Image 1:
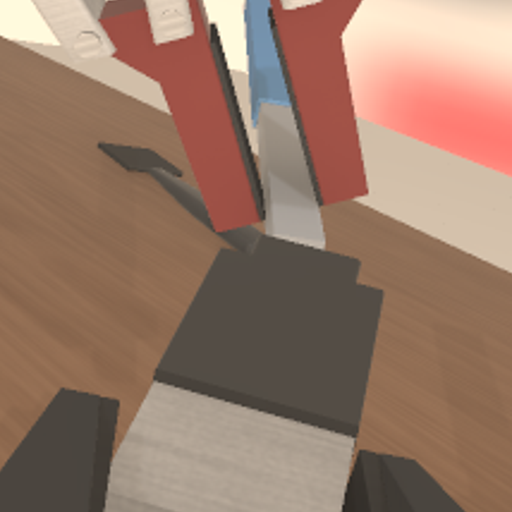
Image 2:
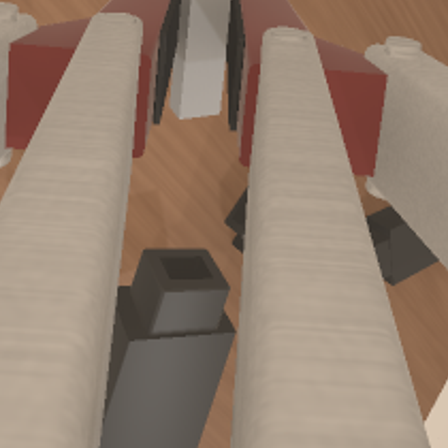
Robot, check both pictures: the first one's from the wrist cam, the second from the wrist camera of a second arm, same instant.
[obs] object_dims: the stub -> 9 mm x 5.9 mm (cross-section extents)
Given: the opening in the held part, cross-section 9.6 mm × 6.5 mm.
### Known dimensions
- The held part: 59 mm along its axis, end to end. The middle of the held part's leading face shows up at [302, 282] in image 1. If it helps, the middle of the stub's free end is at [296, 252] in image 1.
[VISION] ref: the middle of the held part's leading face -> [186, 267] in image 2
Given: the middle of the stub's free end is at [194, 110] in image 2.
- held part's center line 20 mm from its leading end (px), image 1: [277, 354]
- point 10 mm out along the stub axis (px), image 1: [300, 282]
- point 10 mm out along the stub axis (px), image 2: [189, 154]
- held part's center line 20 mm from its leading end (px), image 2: [155, 360]
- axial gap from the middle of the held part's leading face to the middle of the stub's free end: 28 mm
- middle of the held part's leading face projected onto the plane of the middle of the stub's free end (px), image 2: [199, 135]
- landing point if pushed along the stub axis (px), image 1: [290, 198]
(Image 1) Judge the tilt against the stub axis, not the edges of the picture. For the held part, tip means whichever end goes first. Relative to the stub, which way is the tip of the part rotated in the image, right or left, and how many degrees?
Right, 13 degrees
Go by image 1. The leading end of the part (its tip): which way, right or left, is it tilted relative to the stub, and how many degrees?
Right, 13°
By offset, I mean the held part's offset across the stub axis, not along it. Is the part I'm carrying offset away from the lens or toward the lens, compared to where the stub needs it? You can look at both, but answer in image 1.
It's offset toward the lens.
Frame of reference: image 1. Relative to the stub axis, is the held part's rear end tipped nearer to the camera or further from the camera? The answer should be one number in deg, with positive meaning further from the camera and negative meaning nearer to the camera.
-5
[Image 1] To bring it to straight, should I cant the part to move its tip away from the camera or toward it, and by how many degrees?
Tip toward the camera, 5°
